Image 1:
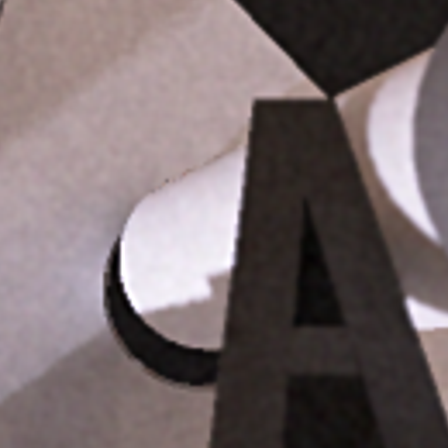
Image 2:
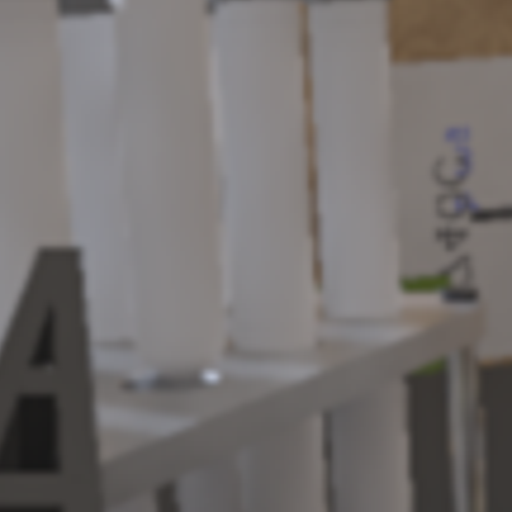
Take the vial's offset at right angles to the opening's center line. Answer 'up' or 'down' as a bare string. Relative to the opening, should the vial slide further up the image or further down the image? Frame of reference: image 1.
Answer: down
